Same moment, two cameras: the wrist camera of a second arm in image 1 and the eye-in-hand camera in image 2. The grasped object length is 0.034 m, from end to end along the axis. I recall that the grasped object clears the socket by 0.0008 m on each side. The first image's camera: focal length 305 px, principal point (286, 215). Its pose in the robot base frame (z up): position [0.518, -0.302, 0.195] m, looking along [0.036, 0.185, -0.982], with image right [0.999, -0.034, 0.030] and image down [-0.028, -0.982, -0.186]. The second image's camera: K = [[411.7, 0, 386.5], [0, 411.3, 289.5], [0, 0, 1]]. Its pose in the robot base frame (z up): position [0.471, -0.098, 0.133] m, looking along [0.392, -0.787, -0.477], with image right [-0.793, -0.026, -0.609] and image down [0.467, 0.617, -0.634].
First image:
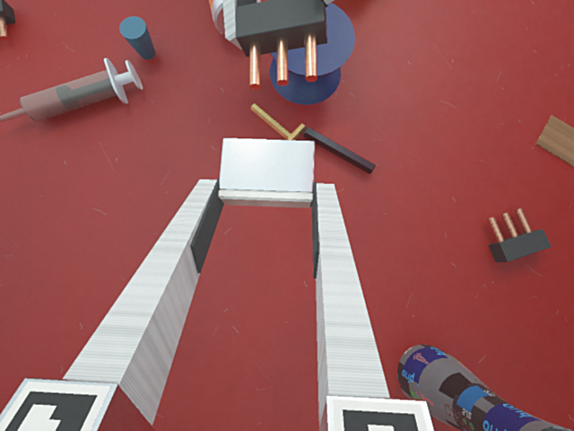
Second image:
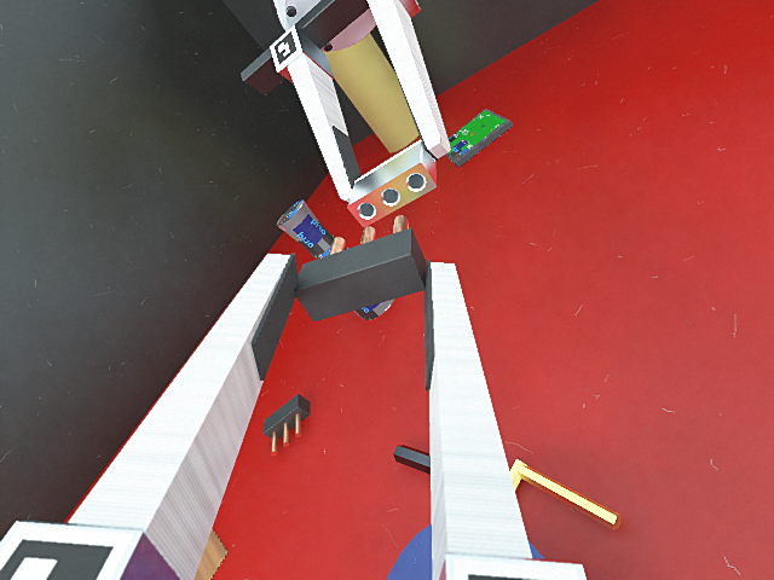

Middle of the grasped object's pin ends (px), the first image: (282, 82)
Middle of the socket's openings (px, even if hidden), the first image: (269, 146)
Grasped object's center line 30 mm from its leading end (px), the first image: (281, 18)
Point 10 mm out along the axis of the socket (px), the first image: (271, 123)
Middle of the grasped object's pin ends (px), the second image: (369, 232)
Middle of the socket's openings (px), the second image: (390, 197)
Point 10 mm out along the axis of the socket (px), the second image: (388, 209)
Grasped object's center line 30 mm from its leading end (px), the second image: (360, 282)
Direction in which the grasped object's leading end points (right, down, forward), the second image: [0.06, -0.61, 0.79]
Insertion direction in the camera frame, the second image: [0.08, -0.66, 0.75]
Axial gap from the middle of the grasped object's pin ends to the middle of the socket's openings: 26.8 mm
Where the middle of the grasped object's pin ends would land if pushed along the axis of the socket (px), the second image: (377, 195)
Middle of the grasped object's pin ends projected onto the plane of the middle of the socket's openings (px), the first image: (279, 143)
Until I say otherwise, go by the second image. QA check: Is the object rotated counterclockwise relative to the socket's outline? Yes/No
No
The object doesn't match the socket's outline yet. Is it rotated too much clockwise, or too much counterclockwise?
It's rotated too much clockwise.
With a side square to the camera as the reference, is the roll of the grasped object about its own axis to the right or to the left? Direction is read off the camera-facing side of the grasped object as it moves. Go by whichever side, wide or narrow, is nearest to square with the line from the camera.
Left
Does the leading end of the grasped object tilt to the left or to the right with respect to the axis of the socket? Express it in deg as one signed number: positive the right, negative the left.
-1
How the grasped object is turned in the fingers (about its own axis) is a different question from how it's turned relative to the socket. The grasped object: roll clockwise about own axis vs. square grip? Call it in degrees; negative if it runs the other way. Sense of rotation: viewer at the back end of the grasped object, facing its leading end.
-24
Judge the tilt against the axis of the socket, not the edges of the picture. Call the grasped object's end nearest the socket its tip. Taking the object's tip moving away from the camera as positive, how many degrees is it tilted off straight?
4°
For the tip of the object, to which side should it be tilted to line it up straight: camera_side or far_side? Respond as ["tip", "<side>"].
["tip", "camera_side"]
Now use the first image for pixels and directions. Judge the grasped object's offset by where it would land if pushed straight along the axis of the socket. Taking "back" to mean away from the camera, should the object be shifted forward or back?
back
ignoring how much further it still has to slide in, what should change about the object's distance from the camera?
make it farther
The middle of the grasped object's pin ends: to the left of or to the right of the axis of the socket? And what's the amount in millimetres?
Right, 3.8 mm
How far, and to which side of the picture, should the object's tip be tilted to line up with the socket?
3° to the left
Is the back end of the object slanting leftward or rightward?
It slants leftward.
